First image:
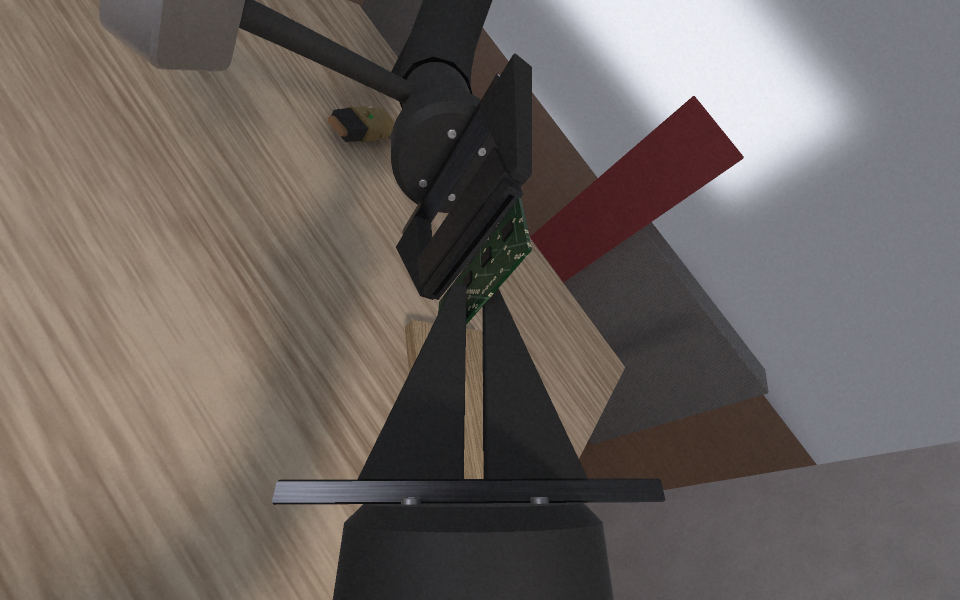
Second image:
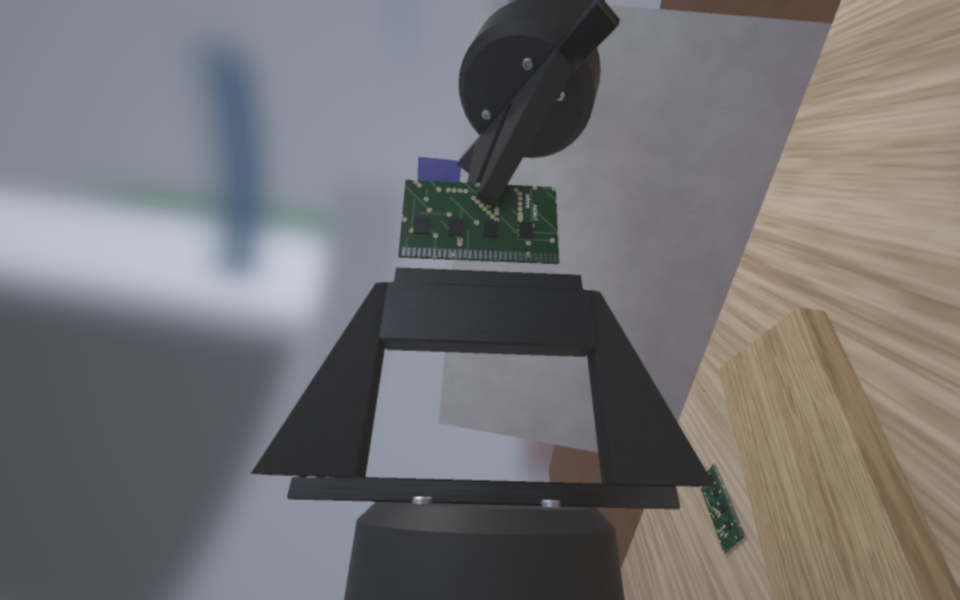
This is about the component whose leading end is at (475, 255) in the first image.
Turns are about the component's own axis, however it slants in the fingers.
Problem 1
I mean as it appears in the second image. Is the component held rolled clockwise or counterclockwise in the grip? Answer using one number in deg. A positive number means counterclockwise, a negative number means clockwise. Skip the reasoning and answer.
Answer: 29
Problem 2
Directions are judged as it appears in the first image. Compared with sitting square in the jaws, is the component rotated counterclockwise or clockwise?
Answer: Clockwise
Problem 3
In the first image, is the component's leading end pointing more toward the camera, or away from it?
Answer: Away
